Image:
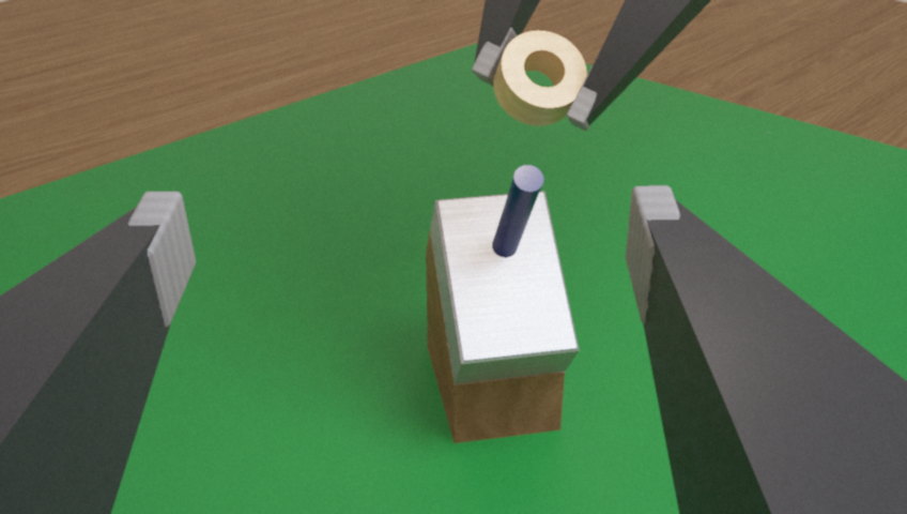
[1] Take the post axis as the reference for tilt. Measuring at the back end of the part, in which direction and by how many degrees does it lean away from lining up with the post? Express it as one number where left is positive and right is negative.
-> -5°
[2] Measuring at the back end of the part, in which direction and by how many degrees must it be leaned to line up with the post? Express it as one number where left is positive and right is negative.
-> +5°
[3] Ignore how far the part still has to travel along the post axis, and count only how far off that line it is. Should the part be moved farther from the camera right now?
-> No
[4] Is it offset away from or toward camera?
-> Away
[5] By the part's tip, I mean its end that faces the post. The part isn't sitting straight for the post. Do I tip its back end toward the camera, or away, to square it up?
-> Away
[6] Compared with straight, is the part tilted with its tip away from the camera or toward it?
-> It's tilted with its tip away from the camera.
